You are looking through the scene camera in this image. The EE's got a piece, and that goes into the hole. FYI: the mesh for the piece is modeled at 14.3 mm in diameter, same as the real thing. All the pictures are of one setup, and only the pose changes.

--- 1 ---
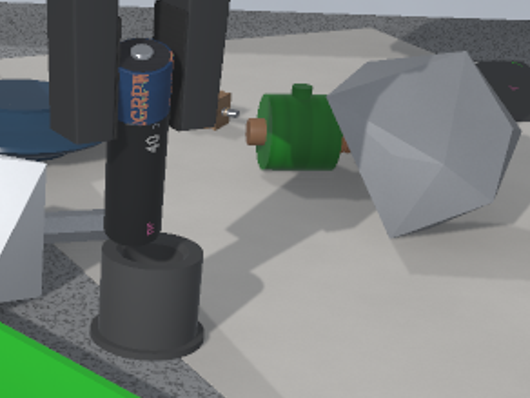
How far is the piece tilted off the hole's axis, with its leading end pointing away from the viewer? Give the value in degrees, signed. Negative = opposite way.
19
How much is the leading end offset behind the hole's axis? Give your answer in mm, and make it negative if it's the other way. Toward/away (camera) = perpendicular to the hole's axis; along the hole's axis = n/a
-2.1
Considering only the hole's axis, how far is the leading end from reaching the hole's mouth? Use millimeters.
6.2 mm

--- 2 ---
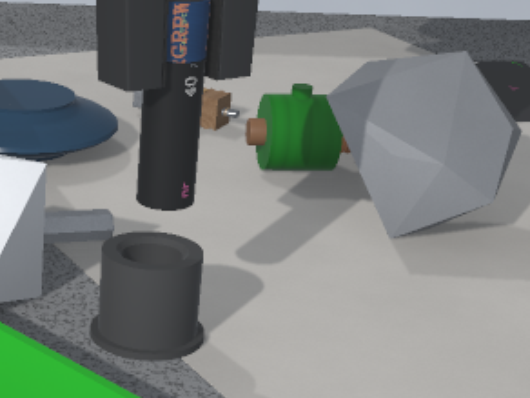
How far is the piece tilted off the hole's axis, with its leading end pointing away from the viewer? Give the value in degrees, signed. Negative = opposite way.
0
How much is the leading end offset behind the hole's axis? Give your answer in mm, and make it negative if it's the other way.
1.3
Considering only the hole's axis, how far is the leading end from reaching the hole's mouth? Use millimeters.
12.6 mm

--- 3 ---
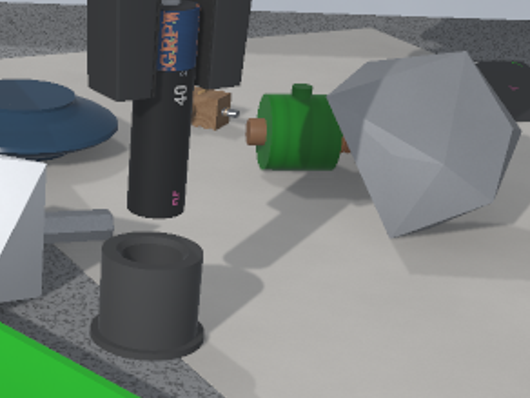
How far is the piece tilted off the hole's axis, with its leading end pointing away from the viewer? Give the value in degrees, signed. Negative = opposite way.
0
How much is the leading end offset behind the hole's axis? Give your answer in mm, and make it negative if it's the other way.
0.0
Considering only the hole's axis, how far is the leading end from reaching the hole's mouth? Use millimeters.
10.8 mm
